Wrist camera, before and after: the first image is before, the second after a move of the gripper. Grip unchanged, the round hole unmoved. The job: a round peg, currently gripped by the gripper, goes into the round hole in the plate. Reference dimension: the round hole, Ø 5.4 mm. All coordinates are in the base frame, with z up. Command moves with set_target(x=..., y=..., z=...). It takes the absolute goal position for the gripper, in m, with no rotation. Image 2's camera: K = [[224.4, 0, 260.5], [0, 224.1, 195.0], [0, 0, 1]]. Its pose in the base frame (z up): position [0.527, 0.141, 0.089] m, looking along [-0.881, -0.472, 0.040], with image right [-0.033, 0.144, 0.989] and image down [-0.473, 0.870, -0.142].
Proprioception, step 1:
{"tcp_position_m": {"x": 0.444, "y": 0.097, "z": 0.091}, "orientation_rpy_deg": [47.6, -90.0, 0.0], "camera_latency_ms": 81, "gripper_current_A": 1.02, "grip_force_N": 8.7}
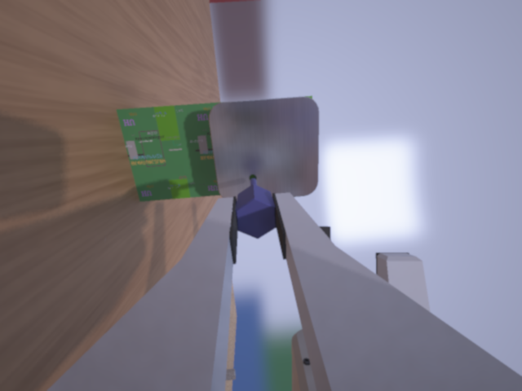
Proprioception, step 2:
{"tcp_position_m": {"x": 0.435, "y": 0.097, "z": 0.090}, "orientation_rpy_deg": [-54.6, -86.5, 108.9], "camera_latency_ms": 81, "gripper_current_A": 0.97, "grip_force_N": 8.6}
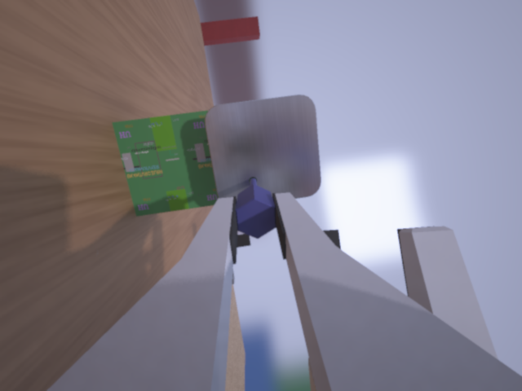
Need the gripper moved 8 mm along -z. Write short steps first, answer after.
Now at {"x": 0.435, "y": 0.097, "z": 0.090}
Move by {"x": 0.000, "y": 0.000, "z": -0.008}
x: 0.435 + 0.000 = 0.435
y: 0.097 + 0.000 = 0.097
z: 0.090 - 0.008 = 0.082
Final answer: set_target(x=0.435, y=0.097, z=0.082)
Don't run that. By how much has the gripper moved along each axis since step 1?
{"x": -0.009, "y": 0.000, "z": -0.001}
